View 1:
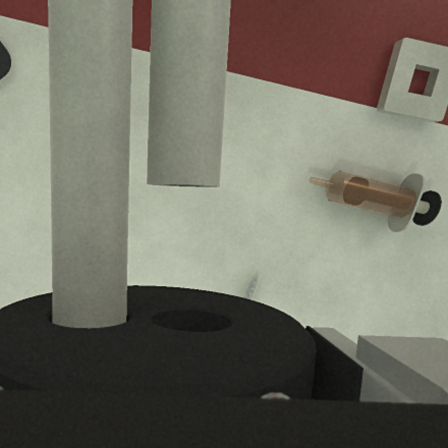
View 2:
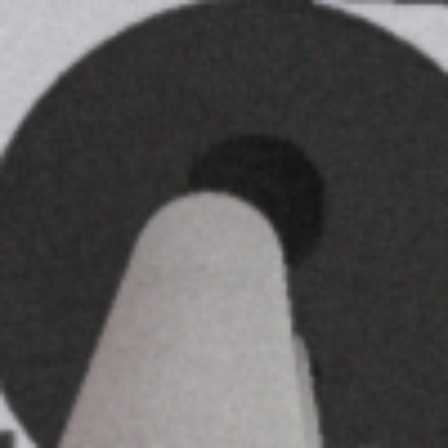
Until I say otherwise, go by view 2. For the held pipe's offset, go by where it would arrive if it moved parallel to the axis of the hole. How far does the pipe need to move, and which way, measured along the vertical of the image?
2.9 mm toward the top
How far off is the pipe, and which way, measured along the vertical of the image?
2.9 mm toward the bottom
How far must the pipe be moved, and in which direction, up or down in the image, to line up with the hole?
2.9 mm up
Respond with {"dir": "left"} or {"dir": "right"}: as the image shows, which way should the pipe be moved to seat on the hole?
{"dir": "right"}
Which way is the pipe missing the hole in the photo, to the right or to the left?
It's missing it to the left.
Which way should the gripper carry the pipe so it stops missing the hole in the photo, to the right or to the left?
It should carry it to the right.
